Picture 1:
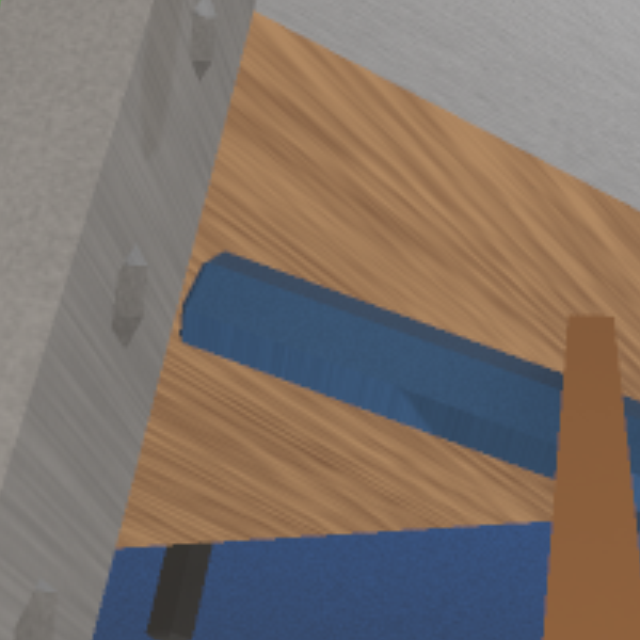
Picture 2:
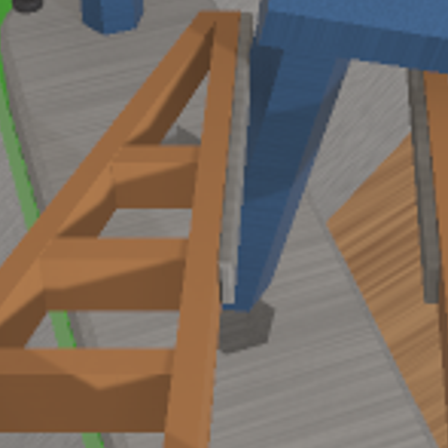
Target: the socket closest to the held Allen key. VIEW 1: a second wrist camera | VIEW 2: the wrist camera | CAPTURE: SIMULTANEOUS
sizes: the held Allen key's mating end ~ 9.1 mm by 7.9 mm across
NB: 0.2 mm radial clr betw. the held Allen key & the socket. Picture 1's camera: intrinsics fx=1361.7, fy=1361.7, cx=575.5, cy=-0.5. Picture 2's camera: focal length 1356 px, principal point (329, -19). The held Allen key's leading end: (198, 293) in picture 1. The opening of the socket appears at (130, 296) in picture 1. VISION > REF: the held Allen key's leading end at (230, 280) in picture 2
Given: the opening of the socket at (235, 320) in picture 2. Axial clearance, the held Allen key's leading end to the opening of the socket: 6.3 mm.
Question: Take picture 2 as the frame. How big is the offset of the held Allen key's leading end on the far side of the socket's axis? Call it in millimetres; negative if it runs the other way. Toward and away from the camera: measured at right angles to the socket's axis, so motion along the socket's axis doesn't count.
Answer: 0.5
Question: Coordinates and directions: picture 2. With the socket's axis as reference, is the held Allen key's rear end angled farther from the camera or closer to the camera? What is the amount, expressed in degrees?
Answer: 12° closer
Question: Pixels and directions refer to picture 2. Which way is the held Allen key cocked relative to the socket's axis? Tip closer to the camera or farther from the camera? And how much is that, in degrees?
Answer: 12° farther
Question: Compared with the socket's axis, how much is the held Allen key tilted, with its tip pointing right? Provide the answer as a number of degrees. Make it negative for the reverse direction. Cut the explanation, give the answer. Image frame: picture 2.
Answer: -10
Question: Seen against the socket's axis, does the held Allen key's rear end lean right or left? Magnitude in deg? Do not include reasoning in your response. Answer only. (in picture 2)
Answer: 10° right
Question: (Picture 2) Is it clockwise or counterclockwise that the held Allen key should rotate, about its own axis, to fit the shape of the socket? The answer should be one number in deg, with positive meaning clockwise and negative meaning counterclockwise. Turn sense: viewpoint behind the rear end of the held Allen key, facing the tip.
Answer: -21
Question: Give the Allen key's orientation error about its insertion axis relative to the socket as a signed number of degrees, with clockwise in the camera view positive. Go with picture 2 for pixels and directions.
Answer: 21°
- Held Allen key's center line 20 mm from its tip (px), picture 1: (398, 367)
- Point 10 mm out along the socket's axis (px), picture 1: (236, 303)
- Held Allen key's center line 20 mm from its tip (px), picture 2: (261, 180)
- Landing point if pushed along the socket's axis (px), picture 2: (231, 317)
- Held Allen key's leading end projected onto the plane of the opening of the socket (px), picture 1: (131, 289)
